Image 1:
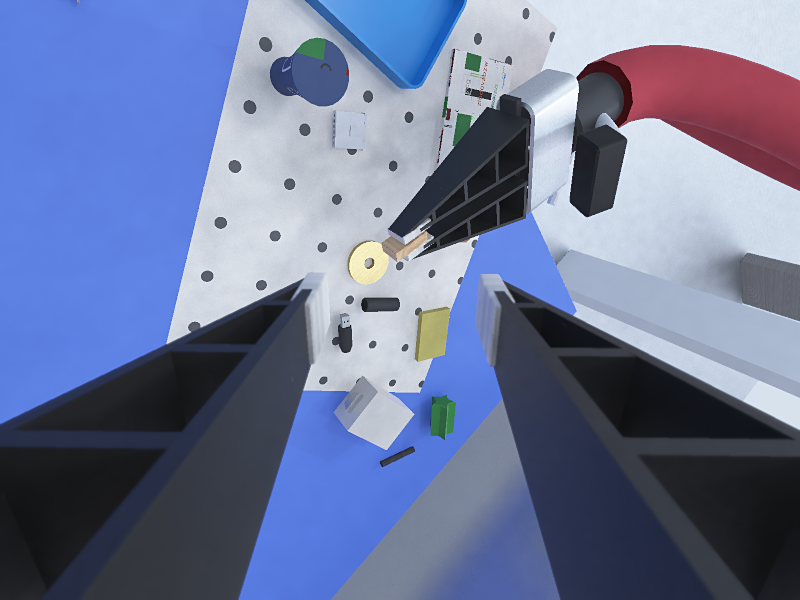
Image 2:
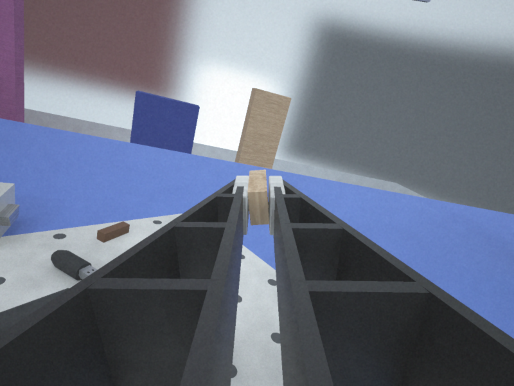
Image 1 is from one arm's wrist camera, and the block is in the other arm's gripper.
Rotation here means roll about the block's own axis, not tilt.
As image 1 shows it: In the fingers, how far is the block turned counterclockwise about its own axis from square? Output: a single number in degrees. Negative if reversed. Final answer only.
-5

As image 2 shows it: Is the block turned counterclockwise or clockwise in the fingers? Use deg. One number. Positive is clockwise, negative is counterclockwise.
-5

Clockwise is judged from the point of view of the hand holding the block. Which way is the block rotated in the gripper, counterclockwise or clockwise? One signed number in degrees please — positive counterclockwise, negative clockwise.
+5
